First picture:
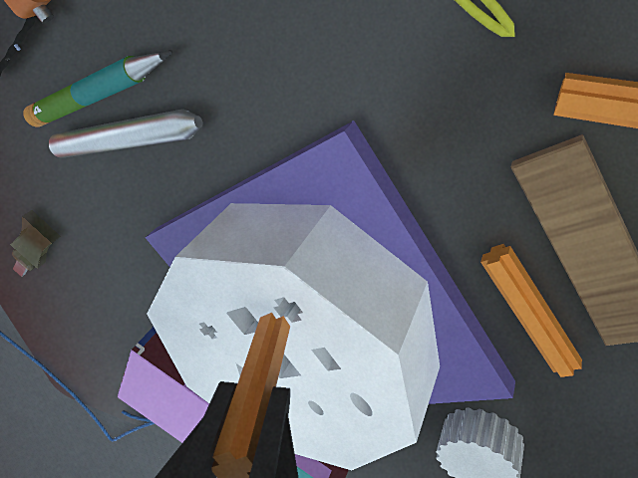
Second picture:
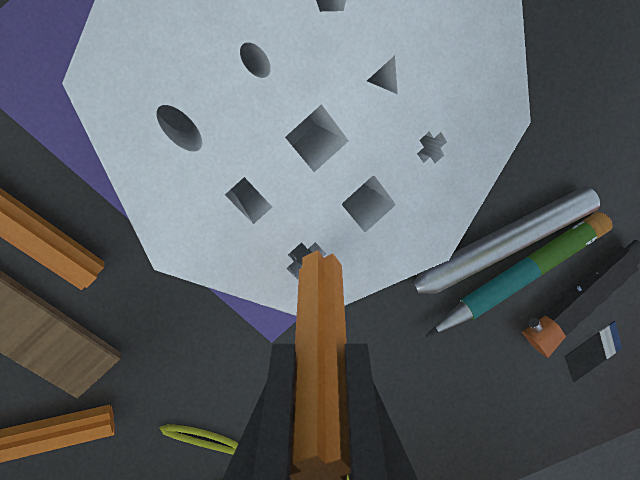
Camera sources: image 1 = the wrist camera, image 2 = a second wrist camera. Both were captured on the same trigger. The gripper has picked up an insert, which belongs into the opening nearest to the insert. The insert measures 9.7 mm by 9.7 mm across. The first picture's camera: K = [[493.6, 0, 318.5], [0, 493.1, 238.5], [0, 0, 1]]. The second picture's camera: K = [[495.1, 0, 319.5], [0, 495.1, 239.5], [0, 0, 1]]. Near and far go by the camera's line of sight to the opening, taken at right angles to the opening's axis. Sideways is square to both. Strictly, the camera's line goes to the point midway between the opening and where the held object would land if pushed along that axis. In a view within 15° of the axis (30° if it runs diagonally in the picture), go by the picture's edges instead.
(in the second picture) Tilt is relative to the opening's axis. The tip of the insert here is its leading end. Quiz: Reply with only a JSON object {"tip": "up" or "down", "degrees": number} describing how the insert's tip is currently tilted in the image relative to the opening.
{"tip": "up", "degrees": 13}
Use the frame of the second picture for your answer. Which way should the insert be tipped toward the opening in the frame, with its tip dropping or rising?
dropping
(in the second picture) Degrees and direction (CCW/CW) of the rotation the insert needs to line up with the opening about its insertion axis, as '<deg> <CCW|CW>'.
6 CCW
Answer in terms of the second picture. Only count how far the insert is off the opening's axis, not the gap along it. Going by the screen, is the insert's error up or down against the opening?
The error is up on the screen.
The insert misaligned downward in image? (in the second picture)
No
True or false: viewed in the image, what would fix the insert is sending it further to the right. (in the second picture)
False
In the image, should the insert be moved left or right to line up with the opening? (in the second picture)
Left
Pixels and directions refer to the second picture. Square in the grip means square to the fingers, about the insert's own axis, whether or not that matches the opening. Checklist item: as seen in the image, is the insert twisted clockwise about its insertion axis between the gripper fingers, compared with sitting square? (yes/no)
No
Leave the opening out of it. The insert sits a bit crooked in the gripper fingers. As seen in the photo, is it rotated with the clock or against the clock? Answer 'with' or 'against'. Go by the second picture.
against
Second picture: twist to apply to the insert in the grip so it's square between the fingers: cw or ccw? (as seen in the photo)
cw
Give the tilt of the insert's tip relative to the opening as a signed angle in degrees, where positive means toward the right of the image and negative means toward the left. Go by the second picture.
+18°
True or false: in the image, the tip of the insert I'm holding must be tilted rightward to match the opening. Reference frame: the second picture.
False
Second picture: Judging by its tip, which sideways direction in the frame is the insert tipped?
Right
